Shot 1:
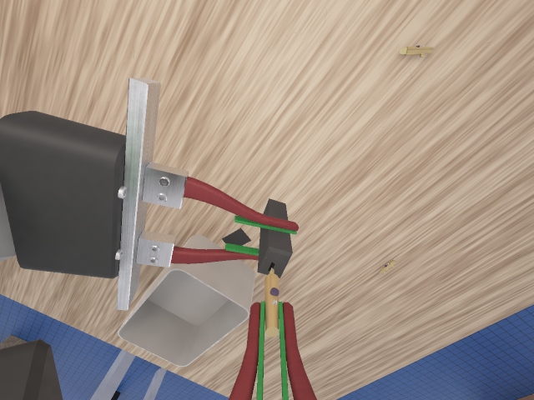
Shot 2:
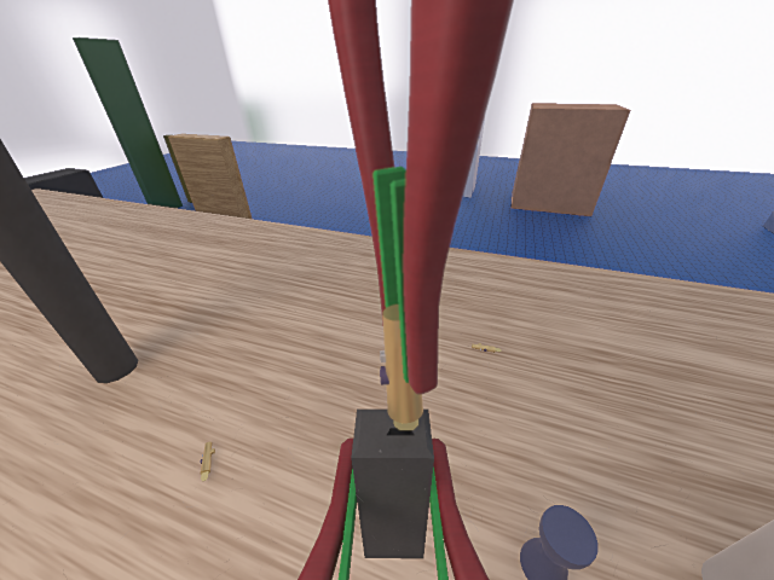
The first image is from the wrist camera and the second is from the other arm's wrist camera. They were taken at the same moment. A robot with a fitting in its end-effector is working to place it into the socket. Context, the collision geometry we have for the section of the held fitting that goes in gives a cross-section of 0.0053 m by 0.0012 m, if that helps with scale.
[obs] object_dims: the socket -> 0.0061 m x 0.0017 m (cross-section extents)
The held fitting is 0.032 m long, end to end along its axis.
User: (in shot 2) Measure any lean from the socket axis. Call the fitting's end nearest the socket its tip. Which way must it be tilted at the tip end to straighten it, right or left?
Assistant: left
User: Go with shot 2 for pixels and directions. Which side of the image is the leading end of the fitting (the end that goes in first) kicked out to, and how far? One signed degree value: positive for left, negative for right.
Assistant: -3°
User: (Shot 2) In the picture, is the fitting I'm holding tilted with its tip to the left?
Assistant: No
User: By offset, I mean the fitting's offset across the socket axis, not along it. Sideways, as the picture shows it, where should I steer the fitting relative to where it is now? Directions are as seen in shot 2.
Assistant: Further left
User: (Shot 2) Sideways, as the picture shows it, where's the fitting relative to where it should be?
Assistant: Too far right
